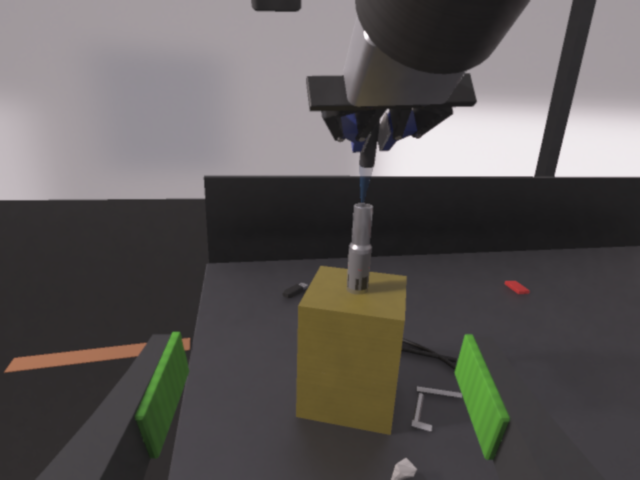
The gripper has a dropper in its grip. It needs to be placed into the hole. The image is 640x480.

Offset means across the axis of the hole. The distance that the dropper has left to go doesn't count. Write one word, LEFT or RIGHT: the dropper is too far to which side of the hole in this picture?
LEFT

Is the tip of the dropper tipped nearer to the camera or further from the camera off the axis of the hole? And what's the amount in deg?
10 deg further

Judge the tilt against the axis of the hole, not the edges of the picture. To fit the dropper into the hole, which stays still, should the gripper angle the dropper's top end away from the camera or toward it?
Angle the top end 10 degrees away from the camera.

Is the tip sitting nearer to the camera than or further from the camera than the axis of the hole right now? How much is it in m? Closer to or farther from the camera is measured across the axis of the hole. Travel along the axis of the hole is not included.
Hard to tell from this view: probably between 0.0030 m nearer and 0.0110 m further. A closer look or another angle would help.

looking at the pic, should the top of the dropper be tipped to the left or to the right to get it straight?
left

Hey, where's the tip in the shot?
(362, 202)

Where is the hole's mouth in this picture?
(363, 205)

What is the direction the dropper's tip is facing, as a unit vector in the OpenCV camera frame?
[-0.06, 0.87, 0.50]

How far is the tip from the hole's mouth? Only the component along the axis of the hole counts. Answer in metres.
0.0025 m

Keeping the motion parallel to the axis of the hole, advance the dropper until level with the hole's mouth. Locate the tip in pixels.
(362, 205)

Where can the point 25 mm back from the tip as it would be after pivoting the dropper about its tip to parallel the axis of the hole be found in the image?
(364, 172)
